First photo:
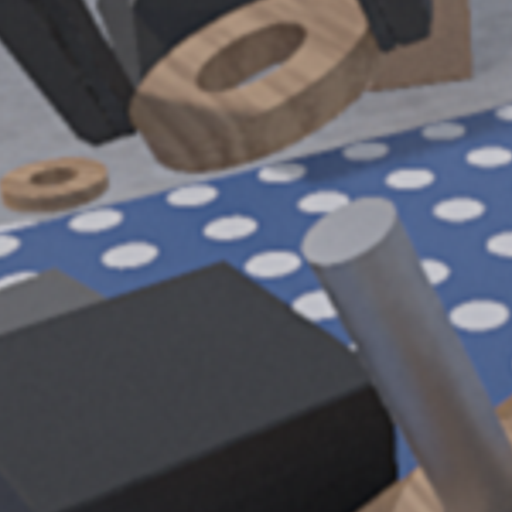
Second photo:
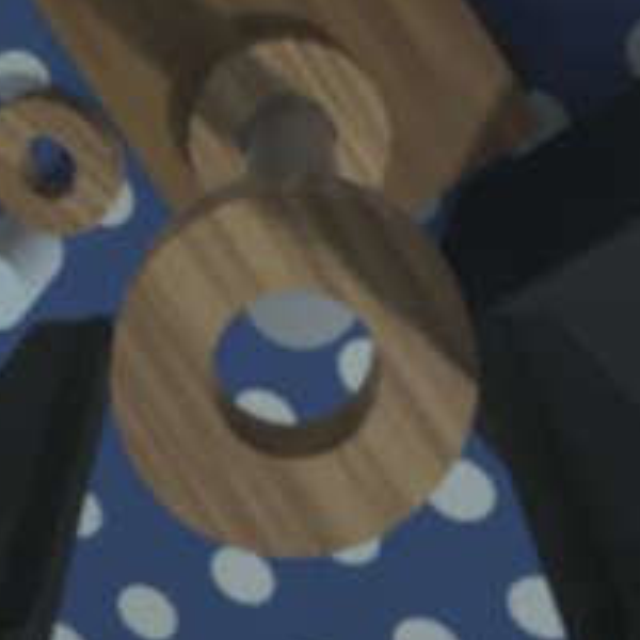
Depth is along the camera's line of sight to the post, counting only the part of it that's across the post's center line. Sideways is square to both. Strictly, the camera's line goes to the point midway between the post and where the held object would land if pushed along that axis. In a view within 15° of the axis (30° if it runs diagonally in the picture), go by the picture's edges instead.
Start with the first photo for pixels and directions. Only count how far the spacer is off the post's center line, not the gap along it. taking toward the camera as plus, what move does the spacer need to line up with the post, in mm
-5.8 mm
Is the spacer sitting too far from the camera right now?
No
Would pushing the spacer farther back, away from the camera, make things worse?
No
